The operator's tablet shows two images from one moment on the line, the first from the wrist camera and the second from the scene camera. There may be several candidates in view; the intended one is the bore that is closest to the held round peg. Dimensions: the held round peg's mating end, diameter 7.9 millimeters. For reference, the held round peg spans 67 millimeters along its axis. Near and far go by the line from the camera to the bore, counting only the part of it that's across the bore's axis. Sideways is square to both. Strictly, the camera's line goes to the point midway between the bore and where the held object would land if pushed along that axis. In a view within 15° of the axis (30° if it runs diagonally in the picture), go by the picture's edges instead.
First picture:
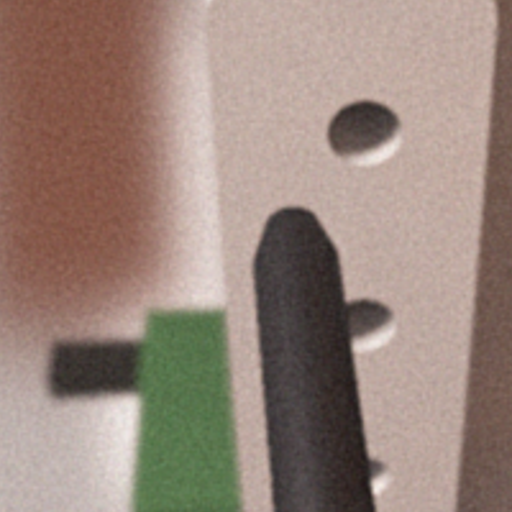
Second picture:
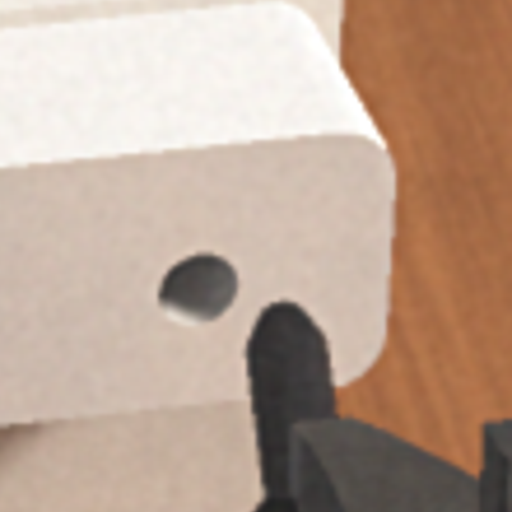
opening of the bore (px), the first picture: (364, 133)
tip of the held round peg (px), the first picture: (291, 225)
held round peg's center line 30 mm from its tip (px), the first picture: (323, 504)
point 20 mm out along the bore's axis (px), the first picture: (378, 239)
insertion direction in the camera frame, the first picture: [-0.06, -0.70, 0.71]
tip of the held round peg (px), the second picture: (282, 322)
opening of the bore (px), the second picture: (198, 289)
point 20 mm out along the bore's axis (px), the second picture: (251, 392)
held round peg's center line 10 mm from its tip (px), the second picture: (291, 382)
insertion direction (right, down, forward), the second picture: [-0.16, -0.54, 0.83]
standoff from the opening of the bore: 21 mm
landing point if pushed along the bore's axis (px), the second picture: (226, 216)
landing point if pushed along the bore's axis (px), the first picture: (289, 115)
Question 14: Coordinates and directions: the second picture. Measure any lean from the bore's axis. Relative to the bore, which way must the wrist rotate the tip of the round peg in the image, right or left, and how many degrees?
Left, 11 degrees
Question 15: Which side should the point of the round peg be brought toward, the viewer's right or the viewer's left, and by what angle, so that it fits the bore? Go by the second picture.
The viewer's left, 11°
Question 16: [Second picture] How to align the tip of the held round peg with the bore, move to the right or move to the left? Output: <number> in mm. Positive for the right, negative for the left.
-6
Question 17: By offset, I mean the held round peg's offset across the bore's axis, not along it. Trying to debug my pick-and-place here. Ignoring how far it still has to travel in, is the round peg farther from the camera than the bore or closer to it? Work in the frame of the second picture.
Closer
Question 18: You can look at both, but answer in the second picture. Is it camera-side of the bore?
Yes.
